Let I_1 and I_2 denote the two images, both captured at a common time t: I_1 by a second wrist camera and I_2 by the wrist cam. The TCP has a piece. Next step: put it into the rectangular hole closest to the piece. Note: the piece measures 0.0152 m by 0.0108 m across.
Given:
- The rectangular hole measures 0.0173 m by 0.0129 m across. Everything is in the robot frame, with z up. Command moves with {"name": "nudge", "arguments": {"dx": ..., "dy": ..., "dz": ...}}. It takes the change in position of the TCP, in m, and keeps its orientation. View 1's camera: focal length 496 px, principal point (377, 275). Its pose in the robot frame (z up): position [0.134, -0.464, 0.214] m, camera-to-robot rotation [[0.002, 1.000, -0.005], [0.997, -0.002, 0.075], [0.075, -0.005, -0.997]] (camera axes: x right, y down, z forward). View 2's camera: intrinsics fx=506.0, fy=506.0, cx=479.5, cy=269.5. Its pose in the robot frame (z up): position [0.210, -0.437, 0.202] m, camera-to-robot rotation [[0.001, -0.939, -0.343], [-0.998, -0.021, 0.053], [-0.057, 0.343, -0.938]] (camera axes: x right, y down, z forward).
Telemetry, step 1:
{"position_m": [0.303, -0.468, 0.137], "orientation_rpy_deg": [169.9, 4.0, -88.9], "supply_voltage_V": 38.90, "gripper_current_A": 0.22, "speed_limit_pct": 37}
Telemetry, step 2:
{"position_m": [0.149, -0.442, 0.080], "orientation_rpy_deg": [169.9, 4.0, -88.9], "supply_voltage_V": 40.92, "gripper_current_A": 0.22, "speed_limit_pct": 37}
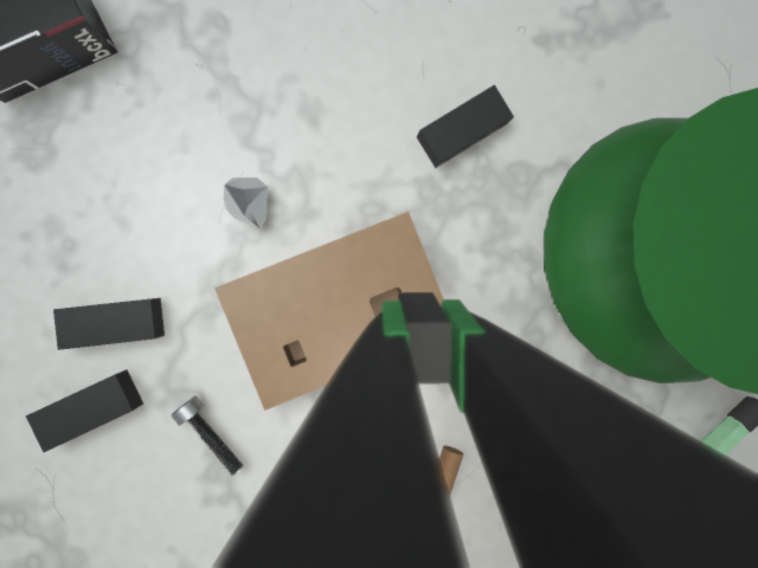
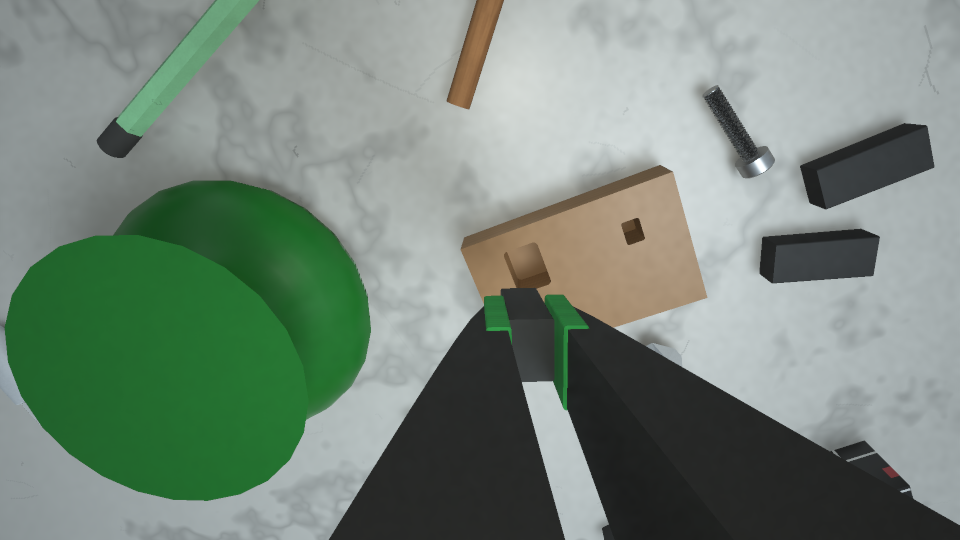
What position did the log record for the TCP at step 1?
[0.303, -0.468, 0.137]

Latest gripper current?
0.22 A

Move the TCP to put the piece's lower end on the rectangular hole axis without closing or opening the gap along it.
{"name": "nudge", "arguments": {"dx": 0.002, "dy": -0.004, "dz": 0.000}}
